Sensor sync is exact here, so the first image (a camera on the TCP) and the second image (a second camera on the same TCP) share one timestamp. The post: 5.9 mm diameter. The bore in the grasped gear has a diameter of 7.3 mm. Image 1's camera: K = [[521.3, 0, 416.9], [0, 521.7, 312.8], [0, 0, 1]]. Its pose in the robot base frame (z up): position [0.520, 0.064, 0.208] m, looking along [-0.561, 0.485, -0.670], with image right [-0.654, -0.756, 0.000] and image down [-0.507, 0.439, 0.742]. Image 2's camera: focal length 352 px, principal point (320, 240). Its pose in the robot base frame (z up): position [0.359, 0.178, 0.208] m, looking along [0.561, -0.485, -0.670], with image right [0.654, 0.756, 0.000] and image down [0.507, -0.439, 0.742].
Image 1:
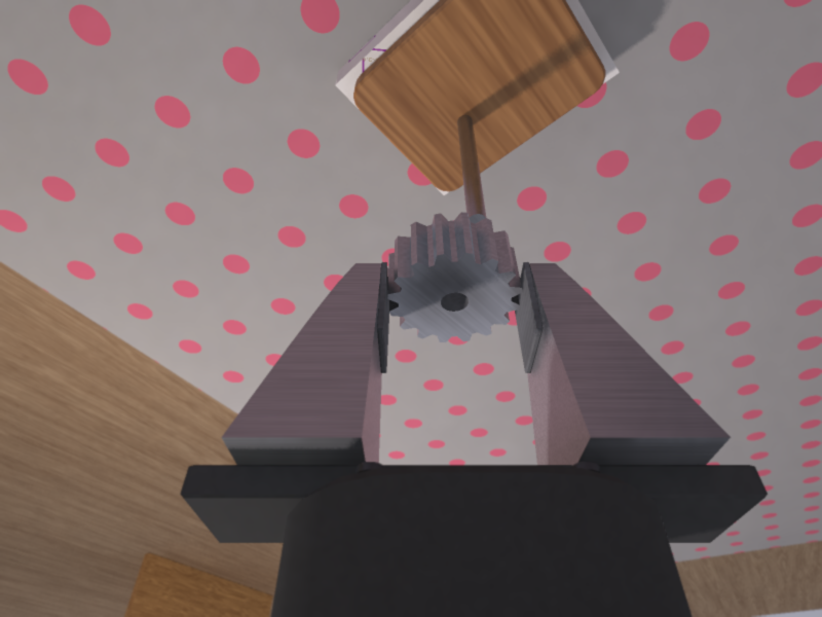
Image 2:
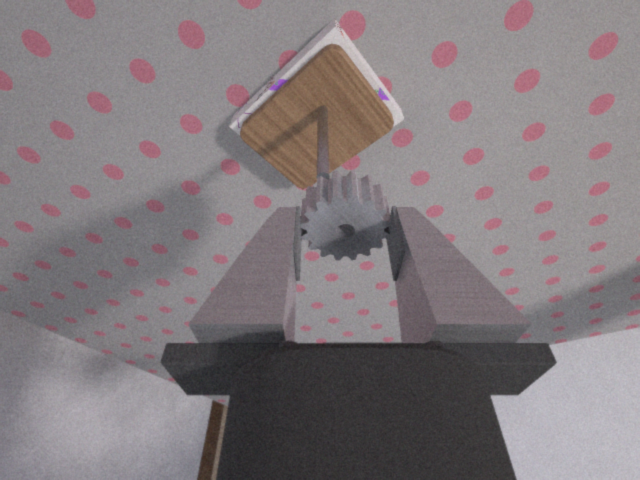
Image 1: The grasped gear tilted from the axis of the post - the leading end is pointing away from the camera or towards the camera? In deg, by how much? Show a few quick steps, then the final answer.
Leading end at (451, 261)
10 mm back along its center line: (453, 288)
If it were straight, that would be at (452, 287)
The difference has a component of 1.0 px away from the camera
At about 2.66 px/mm, that's 1.0 / 2.66 = 0.4 mm
Its rear end leans asin(0.4 / 10) = 2° that way, so its leading end points towards the camera
Final answer: Towards, 2 degrees
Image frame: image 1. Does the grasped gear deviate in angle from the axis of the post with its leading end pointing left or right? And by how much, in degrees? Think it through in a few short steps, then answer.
Leading end at (451, 261)
10 mm back along its center line: (453, 288)
If it were straight, that would be at (452, 287)
The difference has a component of 0.5 px right
At about 3.77 px/mm, that's 0.5 / 3.77 = 0.1 mm
Its rear end leans asin(0.1 / 10) = 1° that way, so its leading end points left
Final answer: Left, 1 degree
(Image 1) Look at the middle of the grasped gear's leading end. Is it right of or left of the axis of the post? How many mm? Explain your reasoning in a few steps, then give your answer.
Leading end at (451, 261), post at (477, 221)
Gap along the axis ≈ 18.1 mm
Pushed straight on, it lands at (448, 221)
Its miss has a component of 28.4 px left
Scale that way ≈ 3.33 px/mm
Offset = 28.4 / 3.33 = 8.5 mm
Final answer: Left, 8.5 mm
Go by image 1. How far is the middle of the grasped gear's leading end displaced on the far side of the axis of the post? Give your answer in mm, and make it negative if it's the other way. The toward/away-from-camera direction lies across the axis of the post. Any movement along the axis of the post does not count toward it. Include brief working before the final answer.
Image 1: leading end at (451, 261), post at (477, 221)
Image 2: leading end at (344, 205), post at (323, 177)
Let g be the gap along the axis, d the offset away from image 1's camera, and s the offset to the right in image 1
s ≈ -8.5 mm
In image 1 it looks 9.8 mm out along the axis: 0.62 g + 0.78 d + 0.03 s = 9.8
In image 2 it looks 11.4 mm out along the axis: 0.61 g - 0.78 d + 0.1 s = 11.4
Solving: g = 18.1 mm, d = -1.5 mm
Final answer: -1.5
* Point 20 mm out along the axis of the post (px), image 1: (482, 267)
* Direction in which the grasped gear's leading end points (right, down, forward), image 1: [-0.02, -0.76, 0.64]
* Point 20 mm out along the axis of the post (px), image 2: (323, 207)
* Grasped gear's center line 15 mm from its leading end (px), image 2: (345, 230)
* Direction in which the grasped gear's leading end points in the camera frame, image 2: [0.02, -0.72, 0.69]
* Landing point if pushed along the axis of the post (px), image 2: (342, 178)
